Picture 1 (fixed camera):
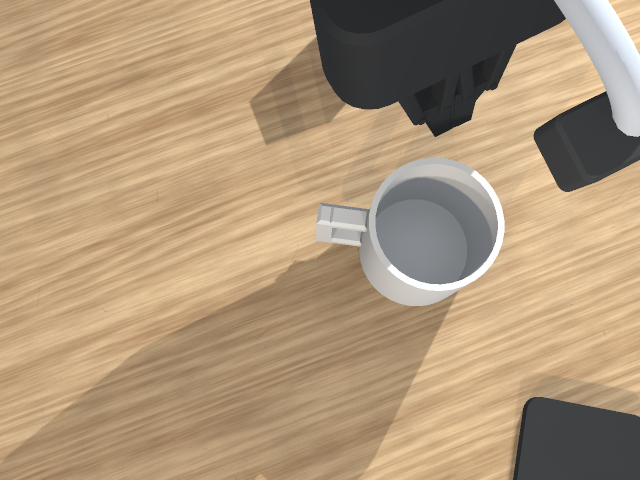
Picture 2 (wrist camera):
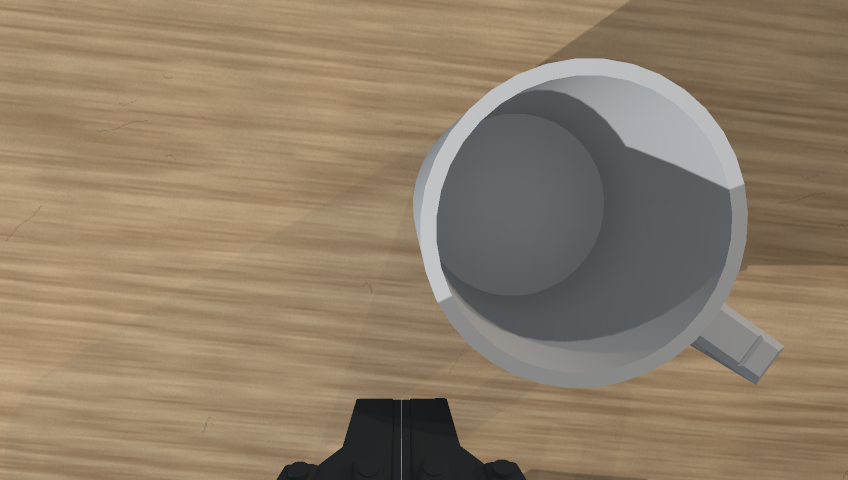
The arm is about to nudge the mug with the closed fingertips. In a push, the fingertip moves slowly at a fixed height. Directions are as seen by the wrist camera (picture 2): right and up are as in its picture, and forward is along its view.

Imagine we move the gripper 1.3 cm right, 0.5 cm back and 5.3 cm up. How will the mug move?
It slides, and turns clockwise by about 25° (seen from above).

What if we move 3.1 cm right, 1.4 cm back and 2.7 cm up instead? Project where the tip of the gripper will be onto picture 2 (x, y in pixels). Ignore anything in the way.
(527, 334)

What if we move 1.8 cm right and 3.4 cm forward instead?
(462, 394)
